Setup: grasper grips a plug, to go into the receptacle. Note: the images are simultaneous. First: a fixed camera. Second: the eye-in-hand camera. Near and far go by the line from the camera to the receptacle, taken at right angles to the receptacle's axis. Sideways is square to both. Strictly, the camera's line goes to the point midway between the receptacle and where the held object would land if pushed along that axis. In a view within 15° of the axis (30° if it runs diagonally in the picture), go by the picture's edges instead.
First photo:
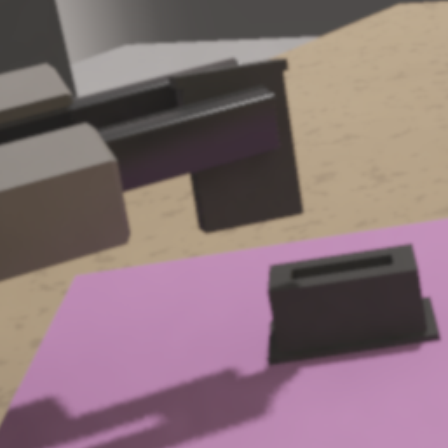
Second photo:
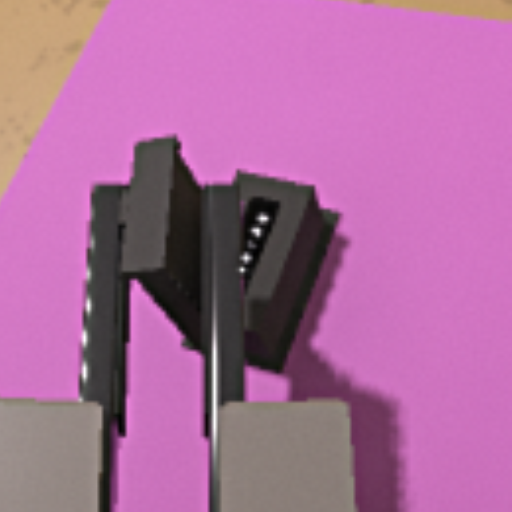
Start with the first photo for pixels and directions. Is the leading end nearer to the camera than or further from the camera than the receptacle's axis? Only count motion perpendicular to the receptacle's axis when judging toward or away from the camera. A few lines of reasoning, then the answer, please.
The first photo: leading end at [251, 222], receptacle at [341, 267]
The second photo: leading end at [221, 300], receptacle at [246, 247]
Let g be the gap along the axis, d the offset away from the first photo's camera, and s the offset to the right in the first photo
s ≈ -14.2 mm
In the first photo it looks 10.2 mm out along the axis: 0.94 g + 0.35 d + 0.01 s = 10.2
In the second photo it looks -6.5 mm across the axis (right is positive): -0.77 d + 0.64 s = -6.5
Solving: g = 12.3 mm, d = -3.4 mm
Answer: Nearer
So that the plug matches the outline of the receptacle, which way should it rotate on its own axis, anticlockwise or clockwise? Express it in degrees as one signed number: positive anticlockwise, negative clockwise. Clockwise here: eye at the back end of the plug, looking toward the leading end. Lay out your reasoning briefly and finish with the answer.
Across its leading end, its midline runs from [201, 232] to [300, 212]
Matched to the receptacle, that would run from [200, 229] to [303, 215]
So it's rolled about 20° anticlockwise
Answer: -20
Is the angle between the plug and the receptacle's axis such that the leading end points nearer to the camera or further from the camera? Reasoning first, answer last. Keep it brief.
If it were straight, the plug would be seen about 72° from end-on
It's seen about 79° from end-on
Its back end leans 79 - 72 = 7° further from the camera, so its leading end points nearer to the camera
Answer: Nearer
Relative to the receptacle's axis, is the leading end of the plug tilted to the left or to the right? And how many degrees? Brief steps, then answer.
Leading end at [251, 222]
20 mm back along its center line: [234, 108]
If it were straight, that would be at [230, 111]
The difference has a component of 3.5 px to the right
At about 5.94 px/mm, that's 3.5 / 5.94 = 0.6 mm
Its back end leans asin(0.6 / 20) = 2° that way, so its leading end points to the left
Answer: Left, 2°
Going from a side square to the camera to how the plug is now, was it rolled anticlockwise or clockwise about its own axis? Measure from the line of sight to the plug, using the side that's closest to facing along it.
Anticlockwise
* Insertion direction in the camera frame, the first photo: [0.16, 0.94, 0.32]
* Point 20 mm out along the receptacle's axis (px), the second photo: [217, 185]
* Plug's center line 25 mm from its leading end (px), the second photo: [154, 210]
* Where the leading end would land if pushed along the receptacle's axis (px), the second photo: [240, 331]
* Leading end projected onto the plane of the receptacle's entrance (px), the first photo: [263, 287]
